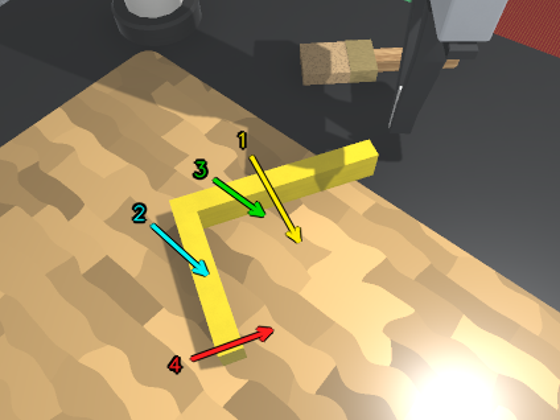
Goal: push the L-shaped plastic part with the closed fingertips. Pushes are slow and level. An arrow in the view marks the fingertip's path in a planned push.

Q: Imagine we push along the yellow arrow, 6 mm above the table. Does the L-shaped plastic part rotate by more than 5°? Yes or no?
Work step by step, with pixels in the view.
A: The push goes from [251, 157] to [298, 240].
In the view, it goes mostly down.
The center of mass is at [251, 223]. Projected to the push's height, it's at [252, 228].
The push's line passes right of the center of mass.
Pushing down, right of the center of mass, turns it clockwise.
Answer: Yes
